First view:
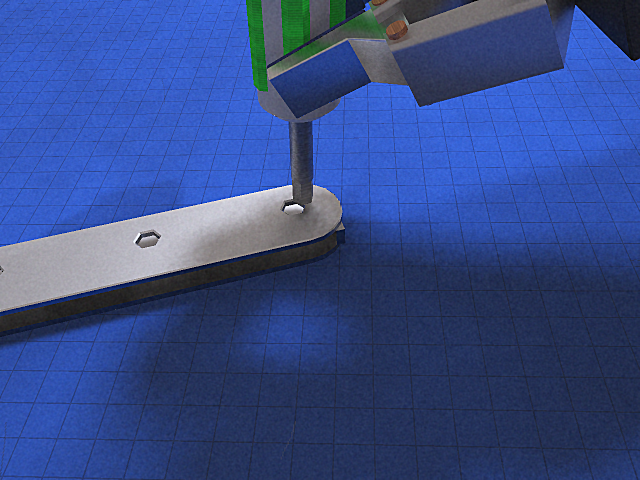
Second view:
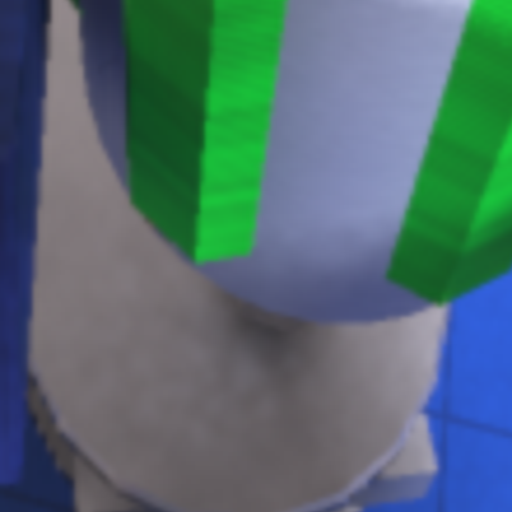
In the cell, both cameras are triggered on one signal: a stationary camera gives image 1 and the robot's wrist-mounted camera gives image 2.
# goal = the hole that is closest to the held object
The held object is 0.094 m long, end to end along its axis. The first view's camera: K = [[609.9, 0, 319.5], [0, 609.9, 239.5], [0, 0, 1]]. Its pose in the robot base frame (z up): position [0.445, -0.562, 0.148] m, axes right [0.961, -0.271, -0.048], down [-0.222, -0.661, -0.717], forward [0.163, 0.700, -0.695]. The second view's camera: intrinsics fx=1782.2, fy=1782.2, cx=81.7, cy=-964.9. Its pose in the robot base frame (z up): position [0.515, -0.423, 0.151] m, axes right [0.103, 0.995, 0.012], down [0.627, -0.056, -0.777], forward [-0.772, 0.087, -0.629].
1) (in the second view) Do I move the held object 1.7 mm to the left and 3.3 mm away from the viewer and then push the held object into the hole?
No. Swing the held object's back end 3° away from the viewer, pivoting on its tip. Twist it 8° clockwise, as seen from its back end. Then make that move, and push it straight in.
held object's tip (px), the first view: (303, 199)
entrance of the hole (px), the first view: (293, 206)
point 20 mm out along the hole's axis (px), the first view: (288, 159)
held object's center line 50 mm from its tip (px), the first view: (298, 67)
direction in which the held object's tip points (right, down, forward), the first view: [0.01, 0.70, 0.71]
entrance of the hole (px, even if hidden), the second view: (263, 219)
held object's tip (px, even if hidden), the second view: (279, 271)
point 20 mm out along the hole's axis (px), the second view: (288, 102)
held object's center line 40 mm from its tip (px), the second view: (320, 40)
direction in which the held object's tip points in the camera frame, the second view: [0.02, 0.75, 0.66]
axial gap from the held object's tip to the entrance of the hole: 2.1 mm
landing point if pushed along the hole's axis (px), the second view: (276, 282)
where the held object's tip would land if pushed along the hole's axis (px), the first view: (303, 203)
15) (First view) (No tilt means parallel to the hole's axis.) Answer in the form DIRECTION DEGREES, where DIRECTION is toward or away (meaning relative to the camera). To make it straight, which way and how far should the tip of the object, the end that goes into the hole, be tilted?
toward 2
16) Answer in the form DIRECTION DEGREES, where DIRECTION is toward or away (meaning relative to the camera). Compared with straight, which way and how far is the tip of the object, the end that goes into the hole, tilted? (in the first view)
away 2
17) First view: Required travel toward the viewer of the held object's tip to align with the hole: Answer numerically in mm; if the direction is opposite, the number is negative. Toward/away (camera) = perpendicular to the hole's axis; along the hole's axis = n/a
0.9
